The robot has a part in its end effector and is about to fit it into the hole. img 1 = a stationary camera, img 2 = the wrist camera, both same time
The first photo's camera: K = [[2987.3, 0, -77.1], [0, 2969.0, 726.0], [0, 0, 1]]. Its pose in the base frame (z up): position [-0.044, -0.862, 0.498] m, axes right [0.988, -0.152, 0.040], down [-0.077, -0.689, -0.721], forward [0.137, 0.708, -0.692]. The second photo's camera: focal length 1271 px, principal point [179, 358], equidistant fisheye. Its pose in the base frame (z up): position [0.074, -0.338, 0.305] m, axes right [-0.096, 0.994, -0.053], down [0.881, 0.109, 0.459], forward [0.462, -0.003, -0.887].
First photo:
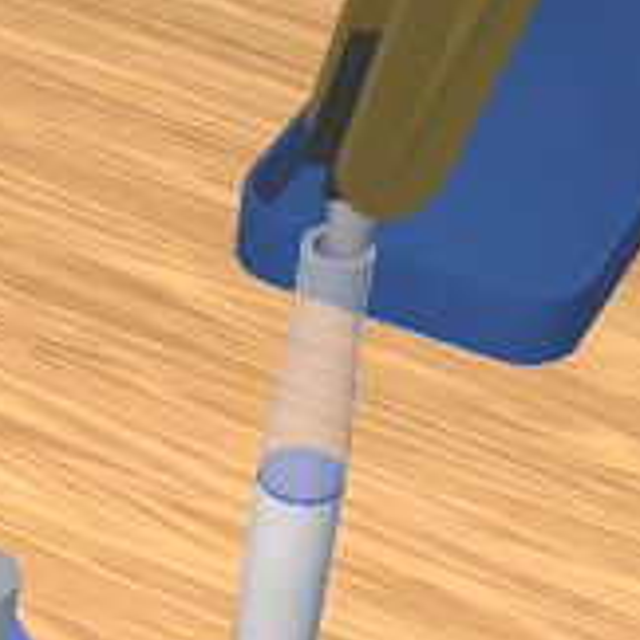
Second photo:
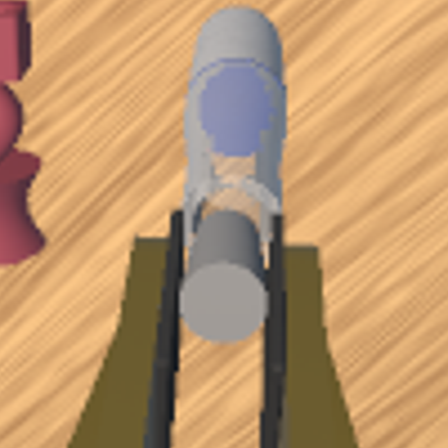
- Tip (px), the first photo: [349, 241]
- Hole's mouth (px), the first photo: [339, 245]
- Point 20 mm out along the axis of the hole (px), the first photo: [351, 169]
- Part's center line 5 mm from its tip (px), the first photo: [352, 222]
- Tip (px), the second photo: [227, 239]
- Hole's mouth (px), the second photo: [231, 224]
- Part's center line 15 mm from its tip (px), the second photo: [224, 280]
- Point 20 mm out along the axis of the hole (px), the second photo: [229, 276]
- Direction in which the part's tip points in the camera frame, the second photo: [0.06, -0.48, 0.88]
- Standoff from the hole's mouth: 1.3 mm
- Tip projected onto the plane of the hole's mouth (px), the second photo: [227, 236]
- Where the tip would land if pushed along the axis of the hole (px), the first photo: [348, 246]
